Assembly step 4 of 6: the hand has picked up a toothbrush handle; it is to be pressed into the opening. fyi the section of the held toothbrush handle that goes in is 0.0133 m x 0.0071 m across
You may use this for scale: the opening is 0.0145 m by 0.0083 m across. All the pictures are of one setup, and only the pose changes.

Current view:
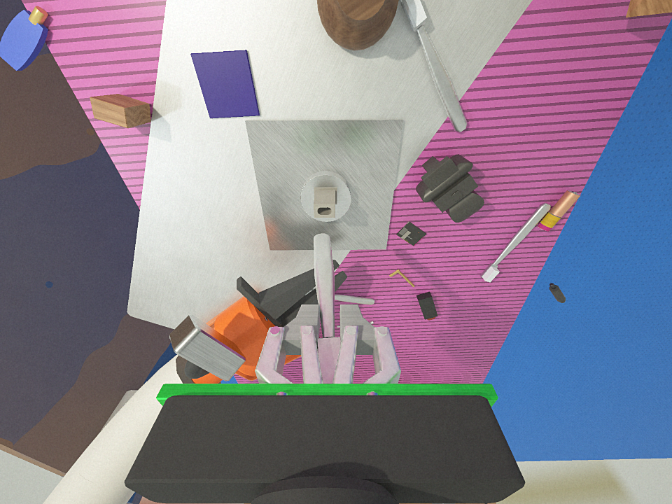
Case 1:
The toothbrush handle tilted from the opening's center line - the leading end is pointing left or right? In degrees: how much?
left, 5°
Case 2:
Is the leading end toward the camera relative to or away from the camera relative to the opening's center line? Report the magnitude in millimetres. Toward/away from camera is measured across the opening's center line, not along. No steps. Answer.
toward, 5.3 mm
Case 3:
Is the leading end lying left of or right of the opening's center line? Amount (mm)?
left, 0.7 mm
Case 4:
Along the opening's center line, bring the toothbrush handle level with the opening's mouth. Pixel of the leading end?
(324,206)

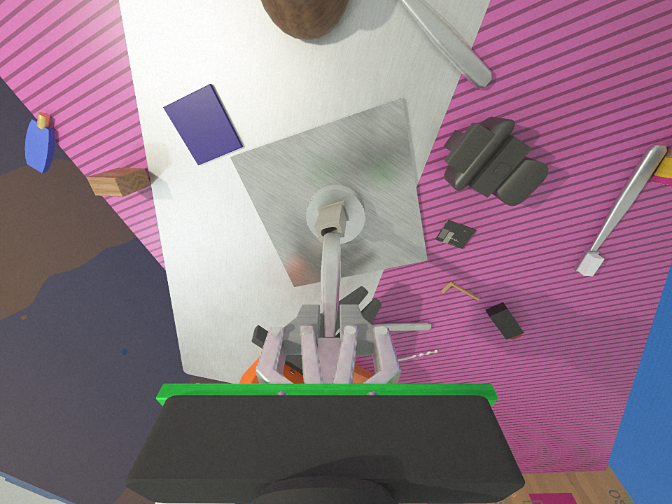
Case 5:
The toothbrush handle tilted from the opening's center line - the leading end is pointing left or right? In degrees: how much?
left, 6°
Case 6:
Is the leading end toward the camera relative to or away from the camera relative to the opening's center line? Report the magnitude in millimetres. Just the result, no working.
away, 0.2 mm
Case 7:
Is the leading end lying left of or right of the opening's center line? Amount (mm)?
right, 2.5 mm
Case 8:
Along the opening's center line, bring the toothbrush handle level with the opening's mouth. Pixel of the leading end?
(332,233)

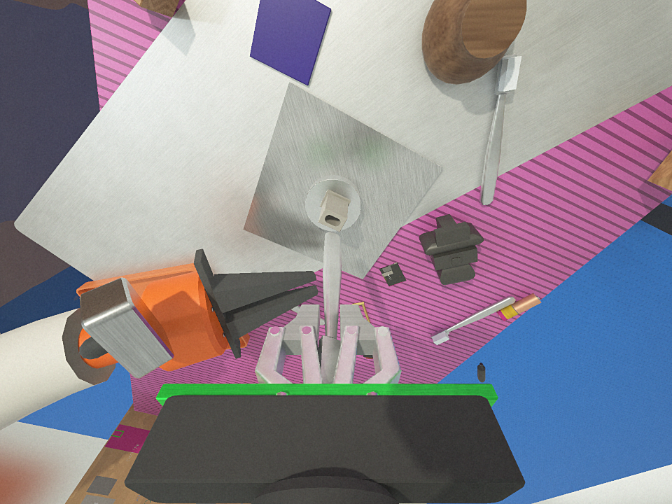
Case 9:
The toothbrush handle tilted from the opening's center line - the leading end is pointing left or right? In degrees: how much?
left, 3°
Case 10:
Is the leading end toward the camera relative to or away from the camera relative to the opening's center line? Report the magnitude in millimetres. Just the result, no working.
away, 1.1 mm
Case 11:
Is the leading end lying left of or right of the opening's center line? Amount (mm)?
right, 1.8 mm
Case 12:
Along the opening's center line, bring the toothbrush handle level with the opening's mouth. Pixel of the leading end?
(334,222)

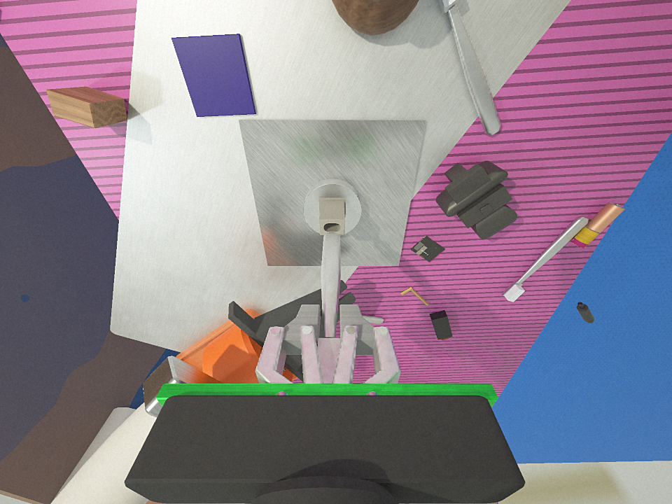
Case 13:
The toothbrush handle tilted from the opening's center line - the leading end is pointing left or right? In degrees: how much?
0°
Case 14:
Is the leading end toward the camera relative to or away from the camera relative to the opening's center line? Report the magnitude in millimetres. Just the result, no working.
0.0 mm
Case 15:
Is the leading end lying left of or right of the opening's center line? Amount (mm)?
0.0 mm
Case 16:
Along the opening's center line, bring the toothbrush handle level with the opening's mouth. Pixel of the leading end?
(332,227)
